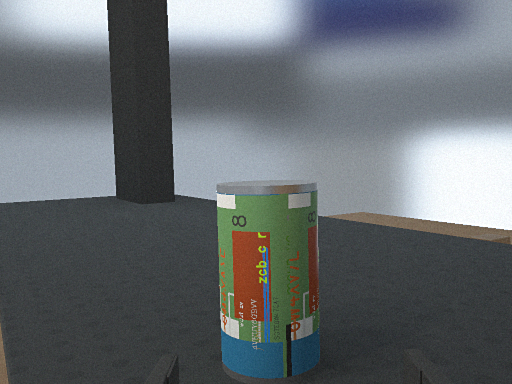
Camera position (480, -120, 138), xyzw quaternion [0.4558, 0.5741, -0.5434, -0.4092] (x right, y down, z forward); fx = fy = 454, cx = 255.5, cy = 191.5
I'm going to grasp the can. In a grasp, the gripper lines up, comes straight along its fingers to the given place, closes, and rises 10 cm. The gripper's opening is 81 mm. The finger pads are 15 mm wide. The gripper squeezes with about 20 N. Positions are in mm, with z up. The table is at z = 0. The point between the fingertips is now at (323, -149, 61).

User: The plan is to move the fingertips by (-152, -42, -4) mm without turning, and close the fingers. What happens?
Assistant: It's held firmly, and lifts cleanly.

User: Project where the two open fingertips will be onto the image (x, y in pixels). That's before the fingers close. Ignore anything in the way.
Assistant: (213, 274) and (327, 272)
